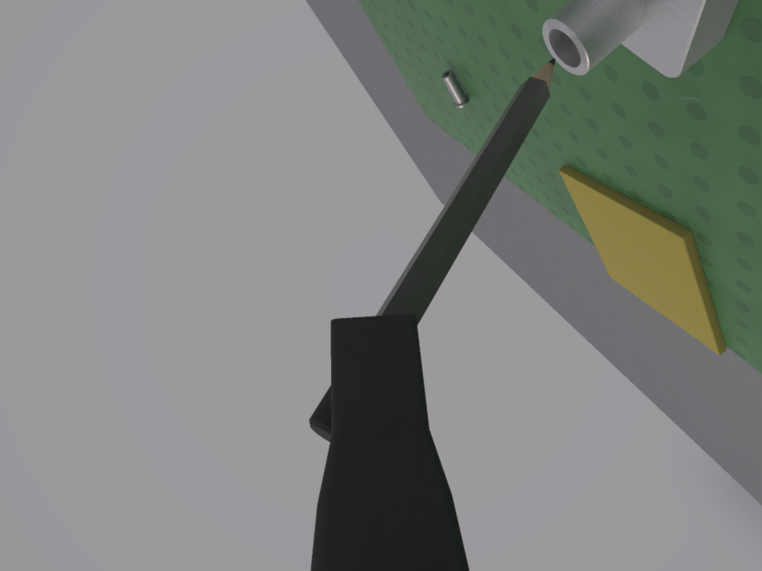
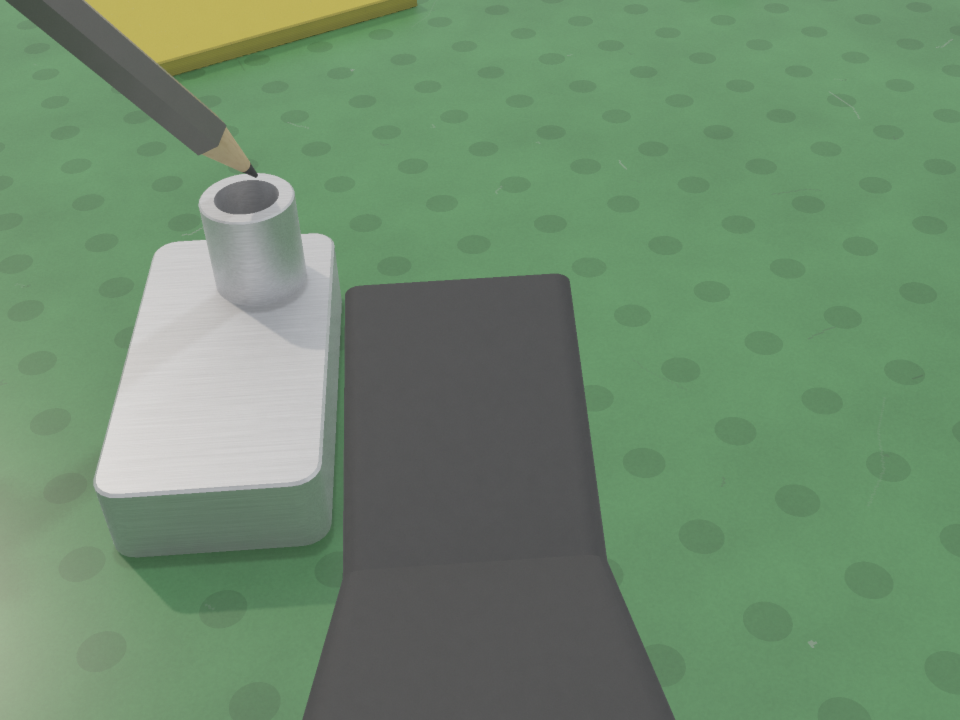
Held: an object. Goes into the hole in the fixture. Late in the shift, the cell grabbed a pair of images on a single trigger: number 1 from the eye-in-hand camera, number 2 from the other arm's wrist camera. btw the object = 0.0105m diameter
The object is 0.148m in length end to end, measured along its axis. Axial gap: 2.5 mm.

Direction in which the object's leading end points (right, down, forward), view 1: [0.48, -0.75, 0.45]
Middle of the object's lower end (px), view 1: [553, 59]
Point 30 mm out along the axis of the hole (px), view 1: [494, 109]
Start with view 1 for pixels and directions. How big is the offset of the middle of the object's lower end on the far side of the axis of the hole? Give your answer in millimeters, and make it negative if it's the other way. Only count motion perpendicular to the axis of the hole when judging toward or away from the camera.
5.4
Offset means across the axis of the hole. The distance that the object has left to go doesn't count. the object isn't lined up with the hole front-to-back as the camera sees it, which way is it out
back, away from the camera
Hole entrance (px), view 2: [246, 196]
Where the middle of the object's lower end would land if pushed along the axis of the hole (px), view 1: [559, 54]
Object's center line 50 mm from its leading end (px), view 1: [497, 152]
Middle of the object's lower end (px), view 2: [256, 175]
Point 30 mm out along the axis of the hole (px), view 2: [224, 77]
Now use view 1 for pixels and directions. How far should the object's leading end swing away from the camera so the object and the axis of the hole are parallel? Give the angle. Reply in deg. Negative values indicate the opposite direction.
-33
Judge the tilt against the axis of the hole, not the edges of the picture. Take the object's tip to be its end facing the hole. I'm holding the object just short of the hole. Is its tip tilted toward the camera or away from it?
Away from the camera.
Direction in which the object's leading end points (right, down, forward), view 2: [0.43, 0.37, 0.82]
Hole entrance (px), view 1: [564, 48]
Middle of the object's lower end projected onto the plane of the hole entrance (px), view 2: [258, 185]
